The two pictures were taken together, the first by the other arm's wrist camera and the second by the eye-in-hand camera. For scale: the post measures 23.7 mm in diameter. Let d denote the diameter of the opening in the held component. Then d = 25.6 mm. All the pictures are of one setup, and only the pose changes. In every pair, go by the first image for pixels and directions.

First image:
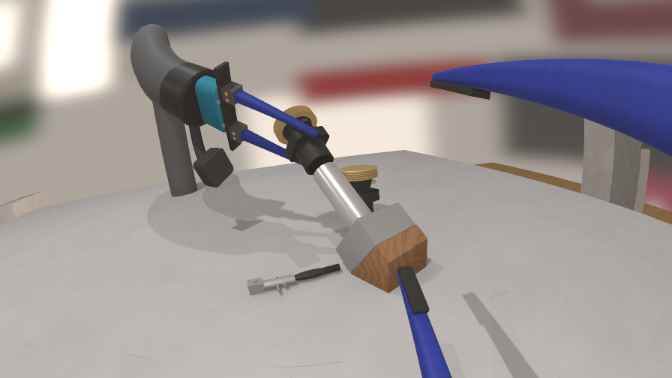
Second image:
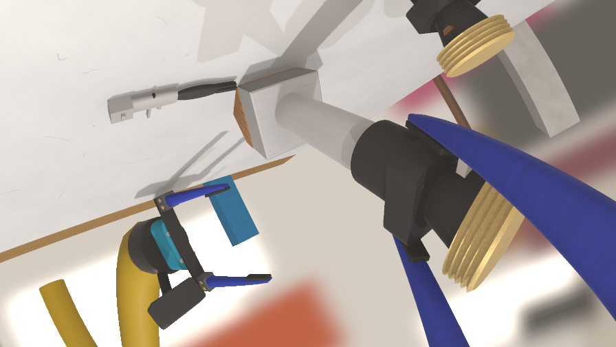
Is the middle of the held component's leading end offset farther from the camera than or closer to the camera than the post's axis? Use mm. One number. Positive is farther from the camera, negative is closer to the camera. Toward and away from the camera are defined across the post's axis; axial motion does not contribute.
0

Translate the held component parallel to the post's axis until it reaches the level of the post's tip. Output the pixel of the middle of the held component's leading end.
[324, 171]

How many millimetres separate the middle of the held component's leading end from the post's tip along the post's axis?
8 mm

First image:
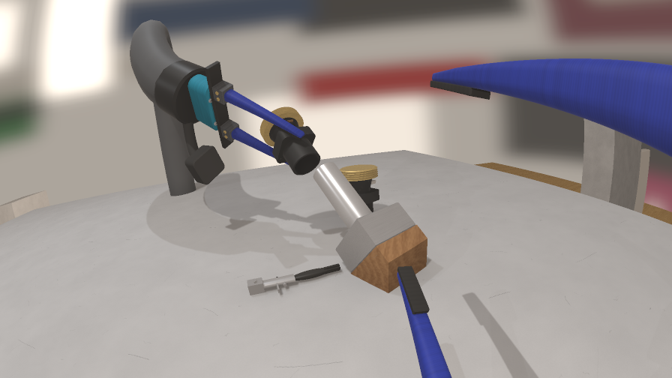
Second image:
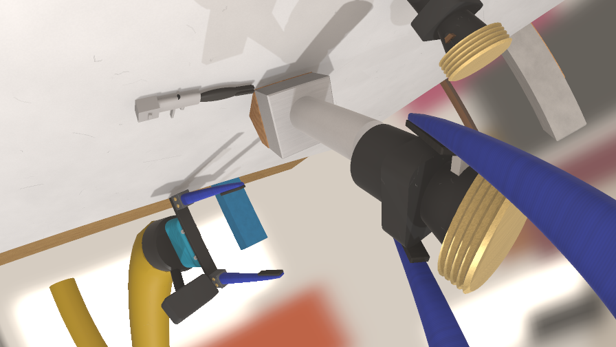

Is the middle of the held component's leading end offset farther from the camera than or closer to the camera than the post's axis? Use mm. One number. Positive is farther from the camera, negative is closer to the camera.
-4

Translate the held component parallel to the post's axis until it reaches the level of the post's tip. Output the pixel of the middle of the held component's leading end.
[314, 175]

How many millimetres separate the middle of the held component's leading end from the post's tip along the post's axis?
15 mm

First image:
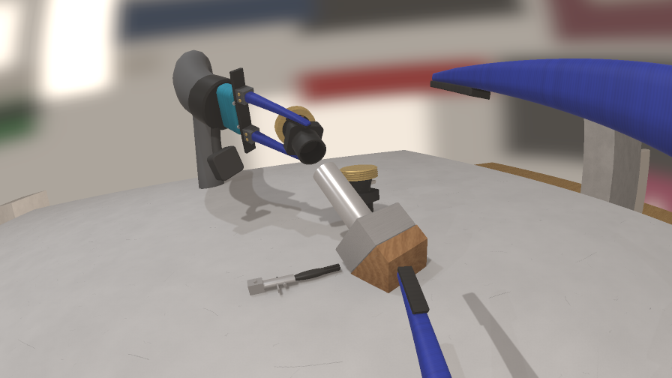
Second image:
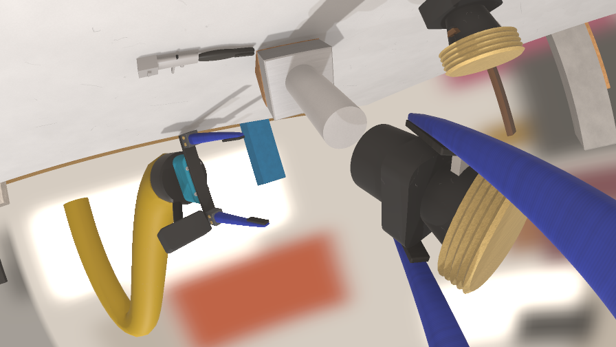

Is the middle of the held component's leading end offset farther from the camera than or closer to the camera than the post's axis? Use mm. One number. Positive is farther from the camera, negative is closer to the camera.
2

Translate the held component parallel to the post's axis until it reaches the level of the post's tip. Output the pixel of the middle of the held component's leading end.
[326, 171]

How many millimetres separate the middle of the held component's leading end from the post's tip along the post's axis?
26 mm

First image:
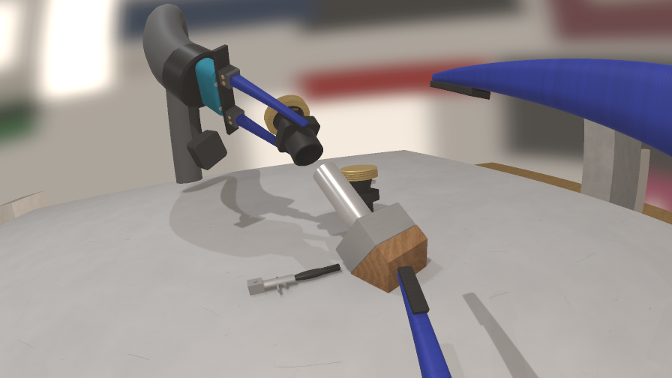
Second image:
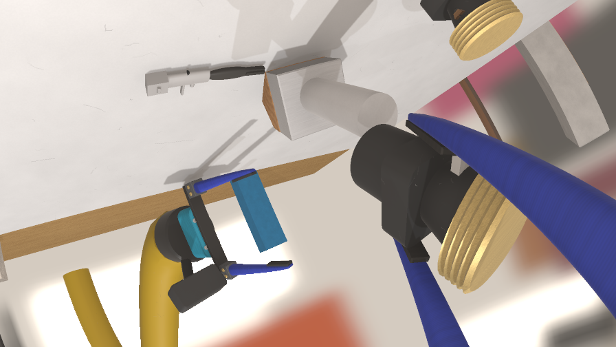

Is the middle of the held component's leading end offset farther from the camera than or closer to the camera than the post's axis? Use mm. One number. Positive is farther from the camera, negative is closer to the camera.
-16

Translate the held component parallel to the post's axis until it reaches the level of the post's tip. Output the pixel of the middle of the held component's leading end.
[316, 165]

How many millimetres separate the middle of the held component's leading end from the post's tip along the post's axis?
14 mm

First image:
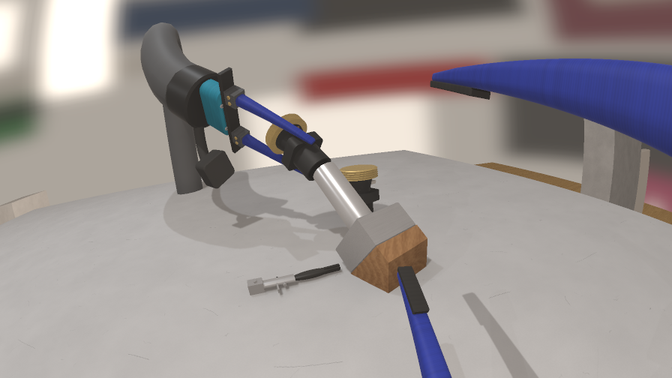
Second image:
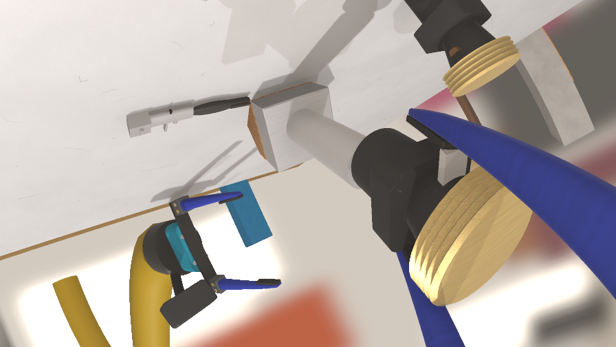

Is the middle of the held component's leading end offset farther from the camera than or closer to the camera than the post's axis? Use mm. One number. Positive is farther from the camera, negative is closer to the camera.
5

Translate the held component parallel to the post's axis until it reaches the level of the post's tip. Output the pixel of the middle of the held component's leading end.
[323, 175]

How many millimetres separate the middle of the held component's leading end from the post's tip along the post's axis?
8 mm
